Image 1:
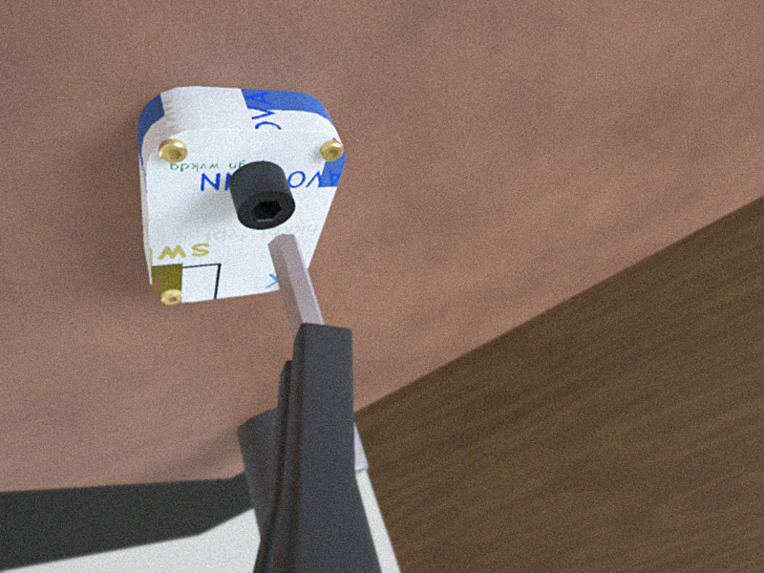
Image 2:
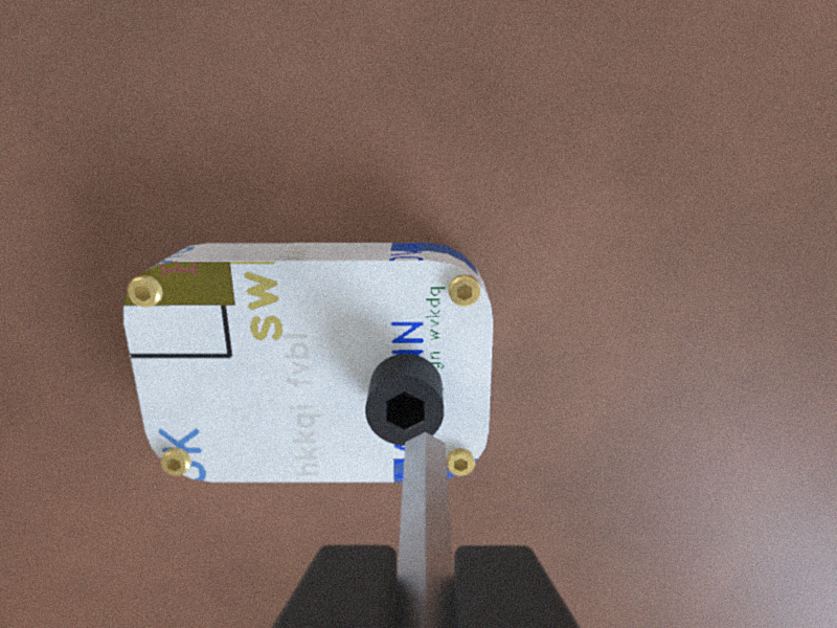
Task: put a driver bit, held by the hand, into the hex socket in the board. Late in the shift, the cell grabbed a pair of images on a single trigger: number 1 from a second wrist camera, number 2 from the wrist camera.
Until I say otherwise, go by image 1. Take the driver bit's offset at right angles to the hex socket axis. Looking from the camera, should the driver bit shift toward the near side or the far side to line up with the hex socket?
Far side

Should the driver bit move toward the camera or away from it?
away

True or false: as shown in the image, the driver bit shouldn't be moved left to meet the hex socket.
False

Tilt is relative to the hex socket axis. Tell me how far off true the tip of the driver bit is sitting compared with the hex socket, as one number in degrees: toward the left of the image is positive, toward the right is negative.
-1.6°
